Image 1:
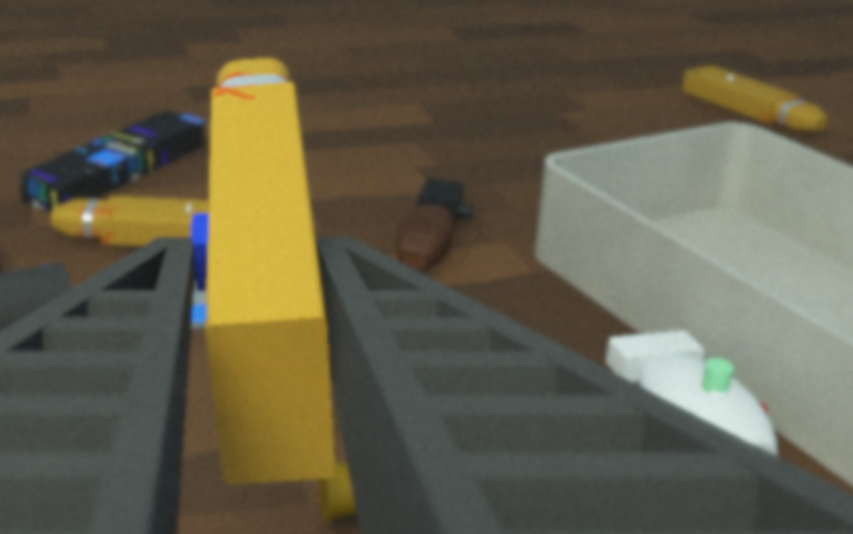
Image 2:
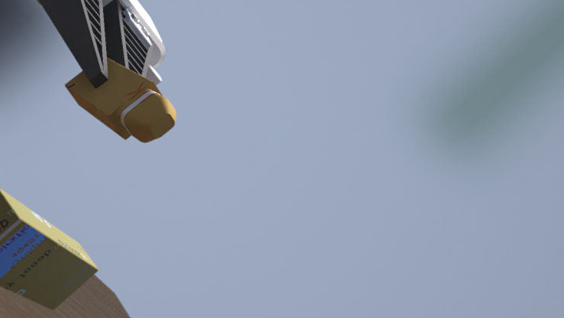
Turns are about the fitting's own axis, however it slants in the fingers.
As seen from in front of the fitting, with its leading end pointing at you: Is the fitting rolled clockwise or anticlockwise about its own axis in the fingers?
Clockwise
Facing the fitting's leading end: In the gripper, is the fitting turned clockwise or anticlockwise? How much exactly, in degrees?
Clockwise, 5 degrees
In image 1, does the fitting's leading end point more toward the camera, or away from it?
Away
